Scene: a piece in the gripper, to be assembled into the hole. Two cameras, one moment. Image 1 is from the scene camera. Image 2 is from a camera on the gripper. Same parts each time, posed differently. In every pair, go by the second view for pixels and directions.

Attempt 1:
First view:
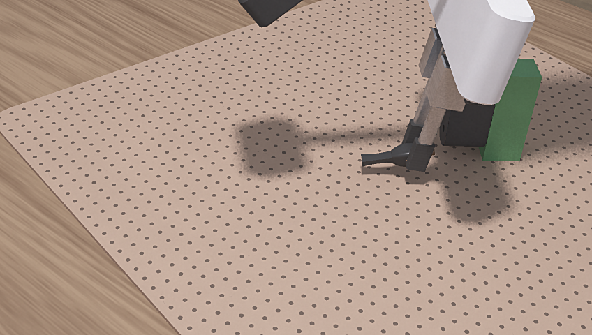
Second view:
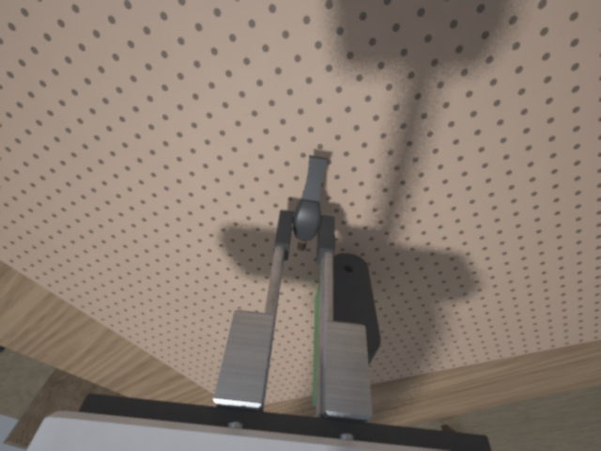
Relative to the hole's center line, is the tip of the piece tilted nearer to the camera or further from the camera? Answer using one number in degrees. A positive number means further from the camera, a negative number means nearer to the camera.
-11

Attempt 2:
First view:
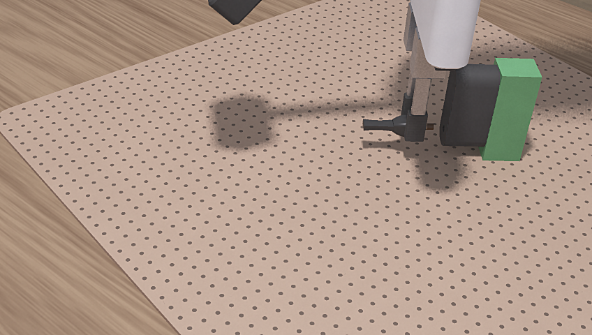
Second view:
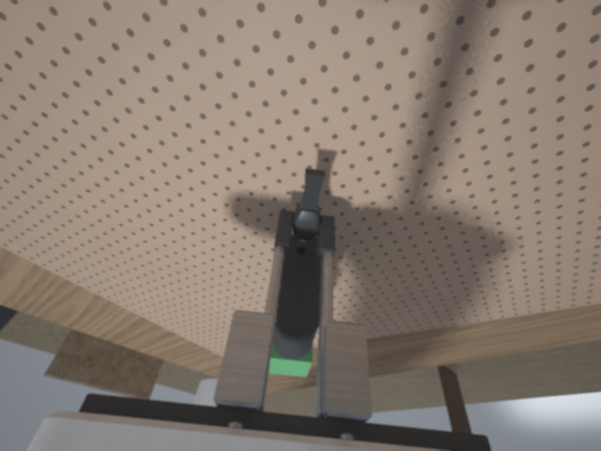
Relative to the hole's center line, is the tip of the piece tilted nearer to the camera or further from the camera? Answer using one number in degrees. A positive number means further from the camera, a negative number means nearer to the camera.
0
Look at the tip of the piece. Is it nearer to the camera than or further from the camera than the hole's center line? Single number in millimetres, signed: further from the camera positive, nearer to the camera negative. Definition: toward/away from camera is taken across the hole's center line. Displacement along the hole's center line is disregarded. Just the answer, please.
-1.3
